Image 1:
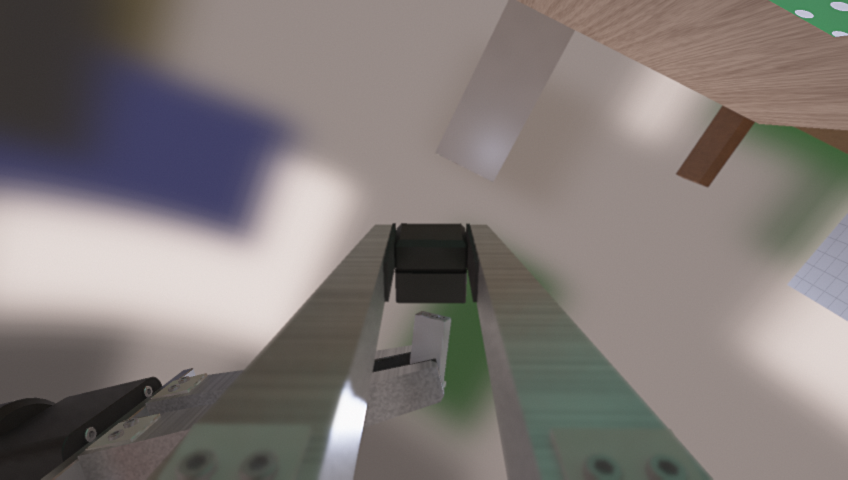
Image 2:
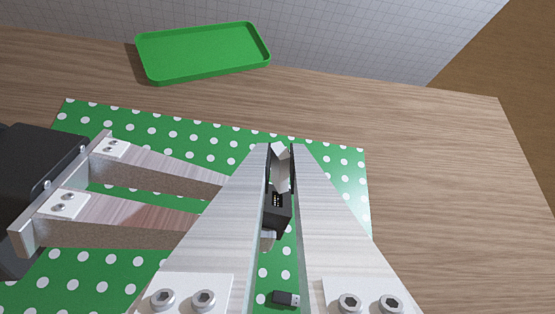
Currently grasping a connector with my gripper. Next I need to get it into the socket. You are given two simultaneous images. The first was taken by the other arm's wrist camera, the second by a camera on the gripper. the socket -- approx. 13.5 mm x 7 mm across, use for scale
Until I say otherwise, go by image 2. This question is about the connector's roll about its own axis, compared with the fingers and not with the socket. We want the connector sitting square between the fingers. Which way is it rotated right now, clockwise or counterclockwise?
Right now it's rotated counterclockwise, by 25°.
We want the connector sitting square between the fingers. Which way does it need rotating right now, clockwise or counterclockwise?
It needs rotating clockwise, by 25°.
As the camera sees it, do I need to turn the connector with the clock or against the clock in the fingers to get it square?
with
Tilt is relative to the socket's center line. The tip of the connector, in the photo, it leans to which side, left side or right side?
right
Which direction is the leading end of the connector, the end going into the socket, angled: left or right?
right
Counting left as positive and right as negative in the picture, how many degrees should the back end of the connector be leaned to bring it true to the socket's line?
-15°
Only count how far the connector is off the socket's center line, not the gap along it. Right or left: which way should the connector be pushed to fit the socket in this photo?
It should be pushed to the right.
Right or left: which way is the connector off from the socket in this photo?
It's off to the left.
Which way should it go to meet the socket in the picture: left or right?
Right
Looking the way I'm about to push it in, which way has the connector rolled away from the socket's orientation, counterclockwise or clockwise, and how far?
Counterclockwise, 25°.
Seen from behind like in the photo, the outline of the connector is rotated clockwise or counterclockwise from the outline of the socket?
counterclockwise
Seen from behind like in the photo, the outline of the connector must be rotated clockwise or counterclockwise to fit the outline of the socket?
clockwise
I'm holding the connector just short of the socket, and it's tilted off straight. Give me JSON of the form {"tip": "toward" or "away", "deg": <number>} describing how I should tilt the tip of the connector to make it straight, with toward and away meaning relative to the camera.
{"tip": "toward", "deg": 11}
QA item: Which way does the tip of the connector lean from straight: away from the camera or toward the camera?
The tip leans 11° away from the camera.
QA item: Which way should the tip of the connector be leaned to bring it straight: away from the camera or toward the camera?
The tip should be leaned 11° toward the camera.
